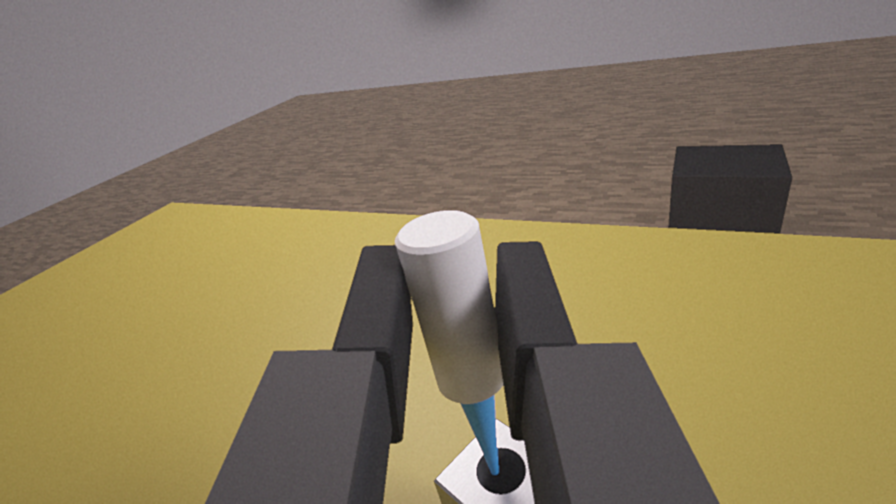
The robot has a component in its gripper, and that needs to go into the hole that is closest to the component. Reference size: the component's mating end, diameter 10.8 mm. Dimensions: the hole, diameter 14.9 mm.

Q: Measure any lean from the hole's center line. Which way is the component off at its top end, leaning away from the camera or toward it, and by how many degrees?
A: Away from the camera, 2°
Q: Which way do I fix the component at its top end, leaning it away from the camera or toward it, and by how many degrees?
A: Toward the camera, 2°
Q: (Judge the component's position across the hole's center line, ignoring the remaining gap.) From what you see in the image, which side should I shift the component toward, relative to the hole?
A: The right
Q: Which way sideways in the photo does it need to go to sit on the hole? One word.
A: right
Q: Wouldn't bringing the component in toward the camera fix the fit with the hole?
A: No
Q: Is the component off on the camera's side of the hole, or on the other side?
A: the camera's side
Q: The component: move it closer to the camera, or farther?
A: Farther
